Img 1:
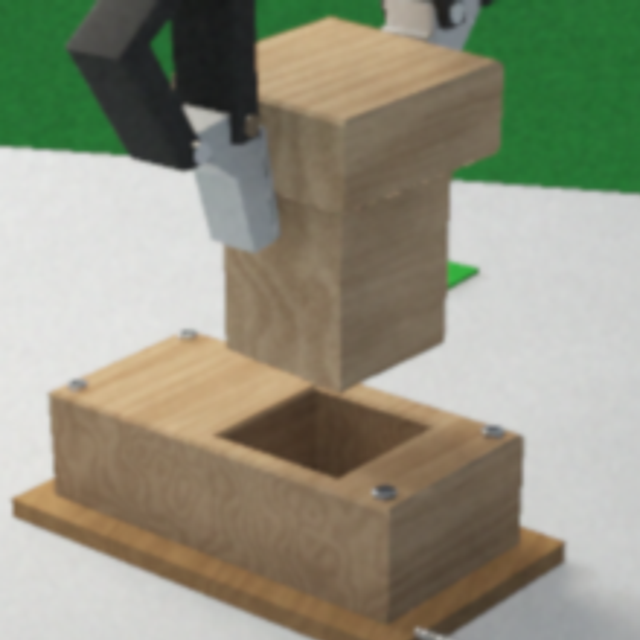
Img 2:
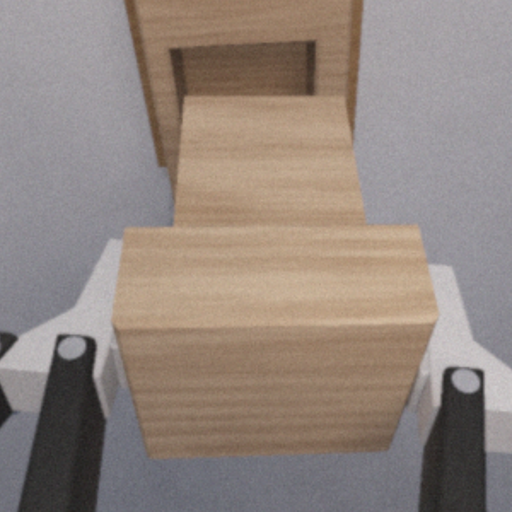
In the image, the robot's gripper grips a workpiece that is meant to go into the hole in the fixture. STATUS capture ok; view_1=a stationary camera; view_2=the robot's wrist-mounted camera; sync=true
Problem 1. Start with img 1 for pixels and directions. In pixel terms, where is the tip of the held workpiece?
(335, 349)
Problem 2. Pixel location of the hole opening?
(326, 429)
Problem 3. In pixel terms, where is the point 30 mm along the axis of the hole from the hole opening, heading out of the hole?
(326, 310)
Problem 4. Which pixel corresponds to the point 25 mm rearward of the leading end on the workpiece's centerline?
(335, 248)
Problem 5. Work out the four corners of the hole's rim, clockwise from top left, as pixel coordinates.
(217, 435), (316, 385), (435, 423), (337, 477)
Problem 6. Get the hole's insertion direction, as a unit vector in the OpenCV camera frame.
[0.04, 0.83, 0.55]
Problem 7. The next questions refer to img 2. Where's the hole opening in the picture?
(247, 106)
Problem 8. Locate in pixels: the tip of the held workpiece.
(263, 152)
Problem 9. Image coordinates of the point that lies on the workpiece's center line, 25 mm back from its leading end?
(266, 227)
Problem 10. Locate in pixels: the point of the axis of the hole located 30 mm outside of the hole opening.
(250, 183)
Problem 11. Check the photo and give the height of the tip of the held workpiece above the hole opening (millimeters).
19 mm
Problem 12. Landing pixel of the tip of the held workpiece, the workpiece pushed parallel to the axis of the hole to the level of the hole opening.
(260, 105)
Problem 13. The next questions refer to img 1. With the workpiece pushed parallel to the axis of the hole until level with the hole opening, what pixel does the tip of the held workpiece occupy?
(334, 424)
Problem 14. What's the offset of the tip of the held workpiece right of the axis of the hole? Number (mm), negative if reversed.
2
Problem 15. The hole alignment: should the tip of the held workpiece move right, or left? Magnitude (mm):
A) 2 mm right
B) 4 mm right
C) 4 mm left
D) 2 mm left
D
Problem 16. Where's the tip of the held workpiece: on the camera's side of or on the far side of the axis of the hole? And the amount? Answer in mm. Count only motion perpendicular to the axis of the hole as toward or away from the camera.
Far side, 3 mm
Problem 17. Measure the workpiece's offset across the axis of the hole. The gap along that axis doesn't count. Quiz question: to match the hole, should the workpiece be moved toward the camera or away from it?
Toward it
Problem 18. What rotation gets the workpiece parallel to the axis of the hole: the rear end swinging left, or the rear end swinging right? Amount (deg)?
0°
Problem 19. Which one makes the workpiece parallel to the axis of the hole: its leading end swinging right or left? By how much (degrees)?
0°
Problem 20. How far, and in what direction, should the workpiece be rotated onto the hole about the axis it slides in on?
3 degrees counterclockwise
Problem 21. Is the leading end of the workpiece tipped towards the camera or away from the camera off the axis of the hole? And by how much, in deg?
Away, 2°
